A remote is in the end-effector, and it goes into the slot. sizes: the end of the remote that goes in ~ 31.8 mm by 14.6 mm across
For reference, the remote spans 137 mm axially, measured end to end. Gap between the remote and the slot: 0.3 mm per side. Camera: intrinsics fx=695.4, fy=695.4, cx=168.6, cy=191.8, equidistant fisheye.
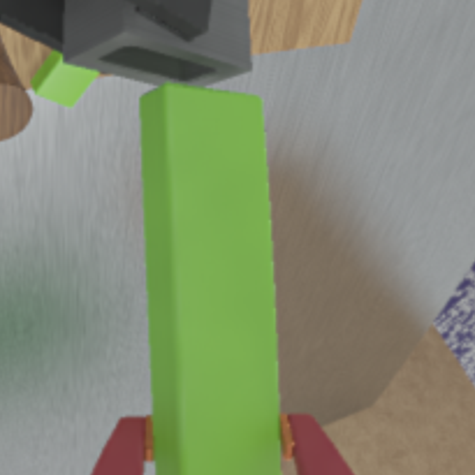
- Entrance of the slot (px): (159, 66)
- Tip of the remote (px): (201, 94)
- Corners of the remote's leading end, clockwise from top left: (141, 94), (166, 82), (259, 95), (232, 105)
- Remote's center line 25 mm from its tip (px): (206, 188)
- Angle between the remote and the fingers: 64°
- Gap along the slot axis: 9.4 mm
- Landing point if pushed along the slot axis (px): (200, 61)
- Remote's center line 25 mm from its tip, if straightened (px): (203, 187)

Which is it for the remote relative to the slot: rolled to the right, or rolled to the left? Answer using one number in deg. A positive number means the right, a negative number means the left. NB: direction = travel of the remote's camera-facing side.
-9

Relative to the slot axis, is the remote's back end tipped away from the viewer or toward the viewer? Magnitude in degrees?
2° away

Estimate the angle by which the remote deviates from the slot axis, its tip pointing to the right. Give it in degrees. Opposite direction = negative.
-2

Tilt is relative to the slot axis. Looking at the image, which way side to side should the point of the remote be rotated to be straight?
Right

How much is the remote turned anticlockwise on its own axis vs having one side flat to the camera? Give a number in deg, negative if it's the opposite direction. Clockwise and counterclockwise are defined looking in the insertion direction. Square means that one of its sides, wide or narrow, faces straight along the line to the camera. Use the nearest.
-35

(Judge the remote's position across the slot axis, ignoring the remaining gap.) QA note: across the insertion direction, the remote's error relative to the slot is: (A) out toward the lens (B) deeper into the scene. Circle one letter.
A

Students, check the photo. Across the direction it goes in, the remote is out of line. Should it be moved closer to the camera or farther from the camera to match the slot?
Farther

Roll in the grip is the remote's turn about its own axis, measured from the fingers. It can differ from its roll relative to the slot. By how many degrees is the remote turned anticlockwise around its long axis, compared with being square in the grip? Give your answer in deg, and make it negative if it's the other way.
-32
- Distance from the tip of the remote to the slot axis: 11.8 mm
